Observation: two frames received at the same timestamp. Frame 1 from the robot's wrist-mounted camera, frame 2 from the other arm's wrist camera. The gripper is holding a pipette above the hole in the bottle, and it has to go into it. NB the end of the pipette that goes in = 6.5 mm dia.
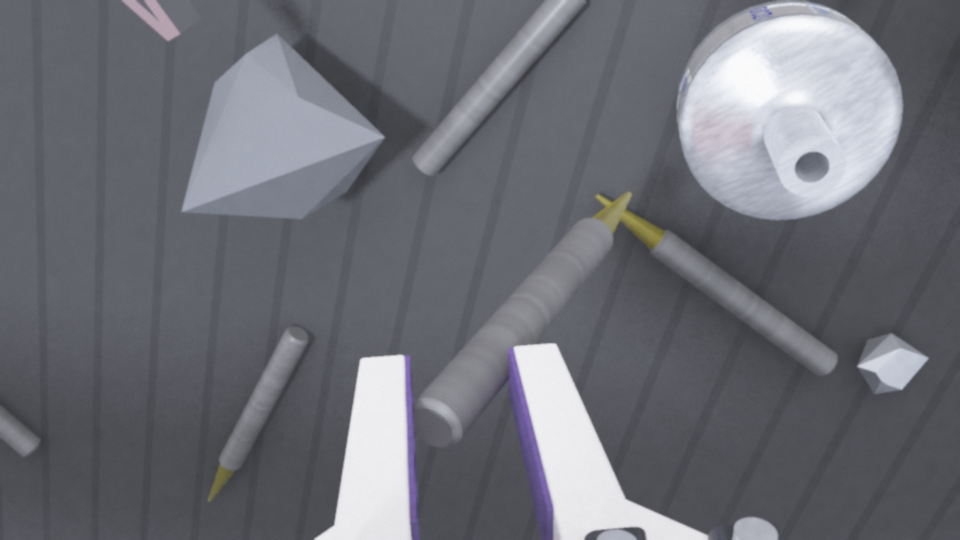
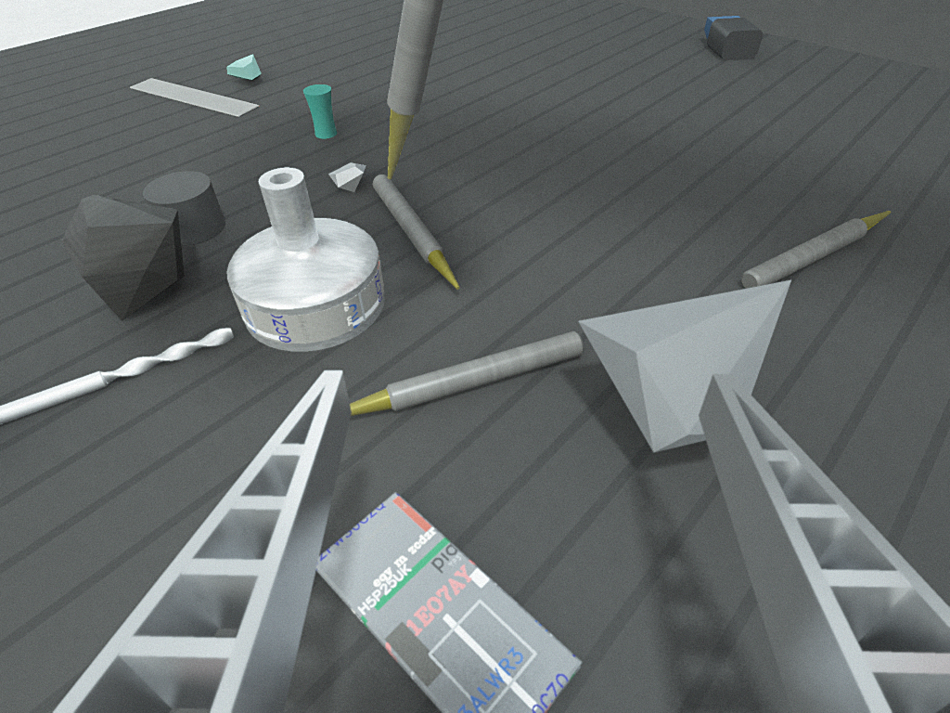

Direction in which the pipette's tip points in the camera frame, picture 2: [-0.27, 0.58, 0.77]
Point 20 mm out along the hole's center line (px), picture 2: (264, 117)
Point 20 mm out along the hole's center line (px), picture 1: (830, 201)
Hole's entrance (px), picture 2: (281, 178)
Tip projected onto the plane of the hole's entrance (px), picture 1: (628, 182)
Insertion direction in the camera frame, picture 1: [0.16, -0.45, 0.88]

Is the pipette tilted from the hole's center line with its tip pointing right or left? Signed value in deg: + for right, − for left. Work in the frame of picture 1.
17
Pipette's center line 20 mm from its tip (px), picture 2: (401, 117)
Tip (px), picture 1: (628, 194)
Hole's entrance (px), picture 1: (812, 167)
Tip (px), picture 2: (389, 178)
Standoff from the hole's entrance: 0.0074 m

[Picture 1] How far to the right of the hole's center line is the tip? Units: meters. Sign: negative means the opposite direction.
-0.0394

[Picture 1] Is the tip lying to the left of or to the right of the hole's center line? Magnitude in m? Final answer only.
0.0394 m left
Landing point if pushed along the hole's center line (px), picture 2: (392, 200)
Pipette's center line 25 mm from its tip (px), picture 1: (590, 240)
